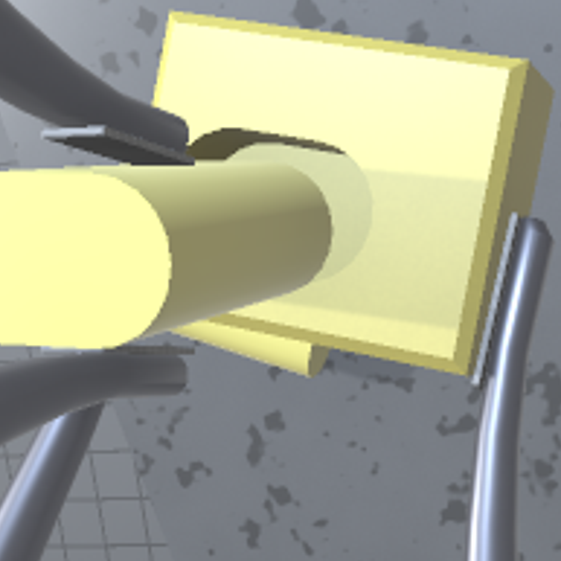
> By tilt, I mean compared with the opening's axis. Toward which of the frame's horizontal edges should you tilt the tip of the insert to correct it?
Toward the bottom edge
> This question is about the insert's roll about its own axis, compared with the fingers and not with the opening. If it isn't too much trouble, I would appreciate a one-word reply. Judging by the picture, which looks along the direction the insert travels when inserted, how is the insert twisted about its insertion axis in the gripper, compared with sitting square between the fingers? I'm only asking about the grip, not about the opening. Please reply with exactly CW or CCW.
CW
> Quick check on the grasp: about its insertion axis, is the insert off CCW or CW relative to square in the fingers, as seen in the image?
CW
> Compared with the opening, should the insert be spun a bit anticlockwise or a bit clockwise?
clockwise
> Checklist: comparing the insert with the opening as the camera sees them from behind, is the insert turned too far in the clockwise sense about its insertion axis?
No
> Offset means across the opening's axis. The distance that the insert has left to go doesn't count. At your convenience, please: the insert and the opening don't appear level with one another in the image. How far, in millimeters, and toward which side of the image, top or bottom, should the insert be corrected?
Toward the top, 4.3 mm
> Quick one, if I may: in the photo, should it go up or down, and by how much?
Up, 4.3 mm
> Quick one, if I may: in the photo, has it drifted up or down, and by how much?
Down, 4.3 mm
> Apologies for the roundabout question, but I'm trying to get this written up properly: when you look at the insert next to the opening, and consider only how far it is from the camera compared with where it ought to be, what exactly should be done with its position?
Move it closer to the camera
